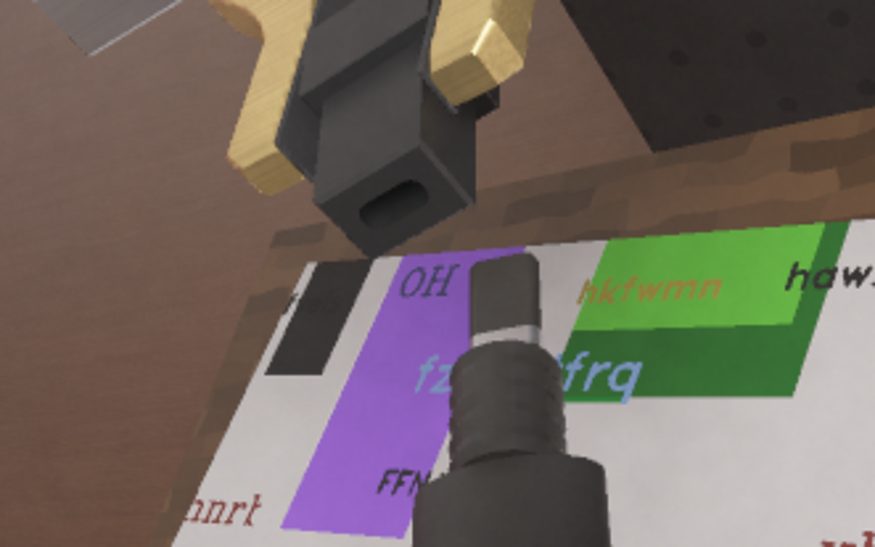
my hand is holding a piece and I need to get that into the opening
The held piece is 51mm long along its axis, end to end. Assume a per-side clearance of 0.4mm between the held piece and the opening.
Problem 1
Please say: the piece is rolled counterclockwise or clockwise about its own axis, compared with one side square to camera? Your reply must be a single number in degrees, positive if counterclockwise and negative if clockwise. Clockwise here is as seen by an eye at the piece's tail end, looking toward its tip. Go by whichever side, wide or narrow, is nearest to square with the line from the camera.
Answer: 14

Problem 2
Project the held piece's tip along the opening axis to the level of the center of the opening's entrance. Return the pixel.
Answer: (503,206)

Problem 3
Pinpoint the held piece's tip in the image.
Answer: (504,266)

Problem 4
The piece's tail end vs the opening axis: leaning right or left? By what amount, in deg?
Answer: 0 degrees

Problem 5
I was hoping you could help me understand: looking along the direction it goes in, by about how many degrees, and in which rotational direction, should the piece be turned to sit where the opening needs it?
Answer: 20° counterclockwise

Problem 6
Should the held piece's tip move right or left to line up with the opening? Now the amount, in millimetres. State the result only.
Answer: left, 8.9 mm

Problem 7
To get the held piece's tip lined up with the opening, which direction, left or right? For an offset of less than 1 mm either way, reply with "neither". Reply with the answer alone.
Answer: left

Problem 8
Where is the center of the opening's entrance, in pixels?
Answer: (394,205)

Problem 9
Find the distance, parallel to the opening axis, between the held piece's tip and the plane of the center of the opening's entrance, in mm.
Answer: 7.4 mm

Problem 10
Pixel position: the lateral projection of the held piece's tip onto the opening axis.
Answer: (390,265)
